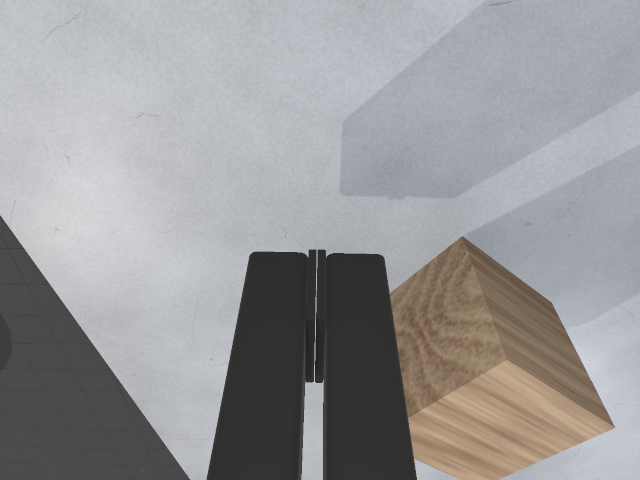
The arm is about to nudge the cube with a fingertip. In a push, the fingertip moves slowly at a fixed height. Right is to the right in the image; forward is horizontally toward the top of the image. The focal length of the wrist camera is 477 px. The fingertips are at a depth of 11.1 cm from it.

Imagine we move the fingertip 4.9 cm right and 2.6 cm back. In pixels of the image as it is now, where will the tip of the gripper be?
(499, 355)

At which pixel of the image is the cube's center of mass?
(470, 363)

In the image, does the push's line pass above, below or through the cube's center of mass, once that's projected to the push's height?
Above it

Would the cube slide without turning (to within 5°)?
No

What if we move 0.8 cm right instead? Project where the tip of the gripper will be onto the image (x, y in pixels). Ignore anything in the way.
(350, 282)
